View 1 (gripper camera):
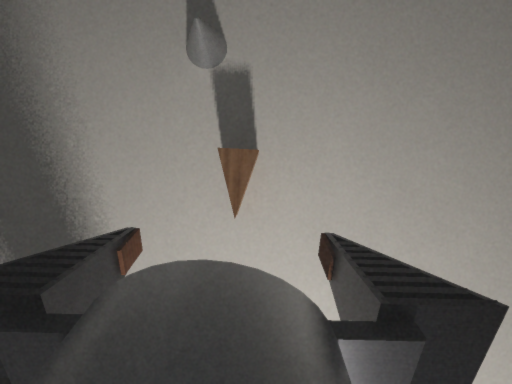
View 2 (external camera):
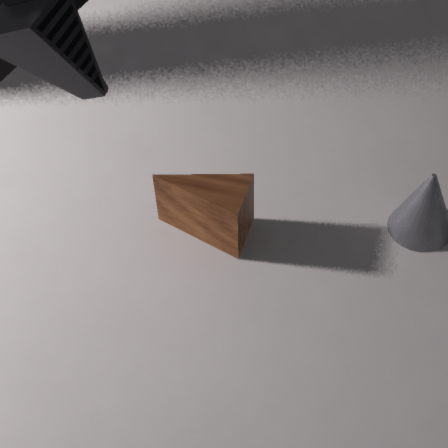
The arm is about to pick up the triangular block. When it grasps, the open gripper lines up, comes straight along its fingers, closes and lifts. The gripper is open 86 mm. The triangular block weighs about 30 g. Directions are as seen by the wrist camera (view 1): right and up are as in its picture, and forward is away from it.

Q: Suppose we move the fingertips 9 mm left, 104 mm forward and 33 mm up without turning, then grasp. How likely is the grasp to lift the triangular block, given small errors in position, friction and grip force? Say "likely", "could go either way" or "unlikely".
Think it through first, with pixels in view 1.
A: Open fingertips: (183, 180) and (280, 183)
Their height above the table: 42 mm
Way in: clear.
The fingers overlap it by 3 mm from their tips.
They meet a corner or a slope.
That's too steep for friction to hold.
Answer: unlikely
